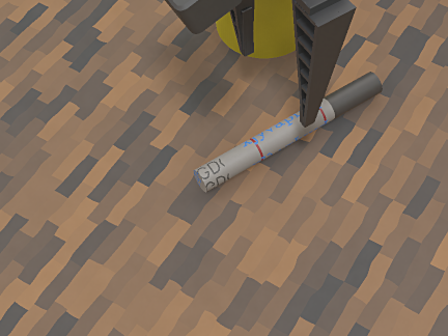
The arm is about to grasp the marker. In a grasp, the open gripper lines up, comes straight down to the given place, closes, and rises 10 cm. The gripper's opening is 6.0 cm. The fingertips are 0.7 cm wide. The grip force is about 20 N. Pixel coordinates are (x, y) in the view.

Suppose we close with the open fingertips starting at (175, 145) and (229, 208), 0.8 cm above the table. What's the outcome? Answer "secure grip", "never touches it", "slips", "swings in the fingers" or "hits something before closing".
secure grip
